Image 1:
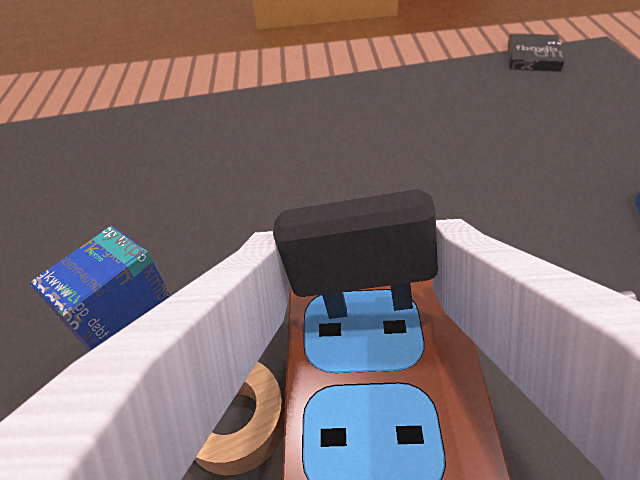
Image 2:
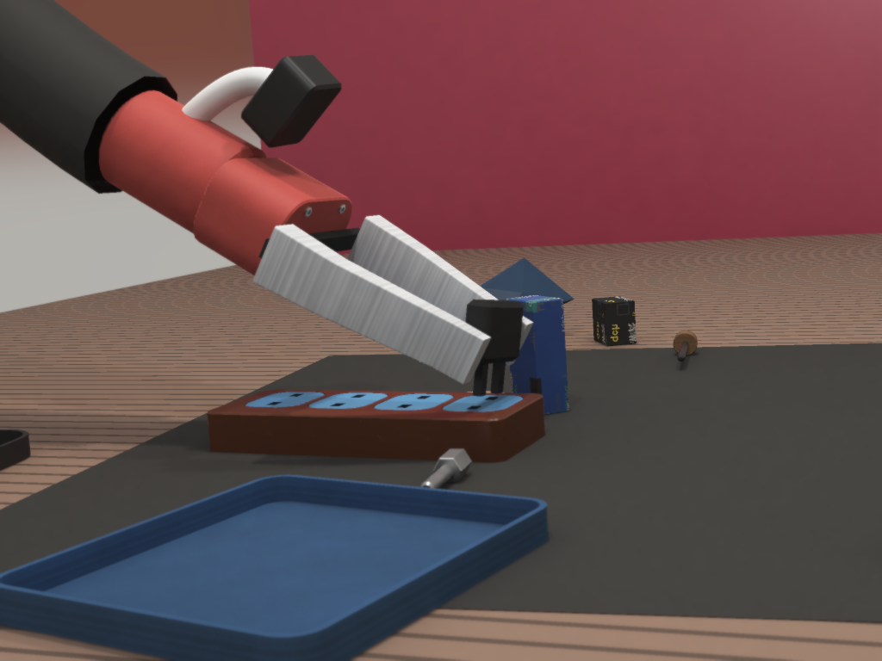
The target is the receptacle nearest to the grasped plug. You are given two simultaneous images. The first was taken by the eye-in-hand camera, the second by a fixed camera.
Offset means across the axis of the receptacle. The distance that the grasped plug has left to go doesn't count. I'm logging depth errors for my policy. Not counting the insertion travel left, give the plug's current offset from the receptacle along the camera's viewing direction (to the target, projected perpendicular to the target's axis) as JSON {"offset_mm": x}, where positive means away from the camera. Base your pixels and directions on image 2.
{"offset_mm": -4.3}

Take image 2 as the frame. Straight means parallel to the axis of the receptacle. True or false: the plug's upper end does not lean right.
false

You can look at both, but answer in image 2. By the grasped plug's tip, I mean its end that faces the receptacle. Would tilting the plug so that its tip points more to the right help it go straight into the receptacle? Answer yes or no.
yes

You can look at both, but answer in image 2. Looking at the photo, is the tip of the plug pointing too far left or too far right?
It's pointing too far left.

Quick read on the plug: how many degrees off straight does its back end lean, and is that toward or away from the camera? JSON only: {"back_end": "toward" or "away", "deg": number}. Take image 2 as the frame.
{"back_end": "away", "deg": 5}

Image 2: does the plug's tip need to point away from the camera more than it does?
yes

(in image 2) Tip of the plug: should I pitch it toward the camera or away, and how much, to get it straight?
Away, 5°

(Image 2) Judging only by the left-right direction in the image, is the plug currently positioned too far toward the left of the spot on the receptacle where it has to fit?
No

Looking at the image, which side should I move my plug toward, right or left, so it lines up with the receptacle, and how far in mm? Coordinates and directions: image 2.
Left, 2.6 mm
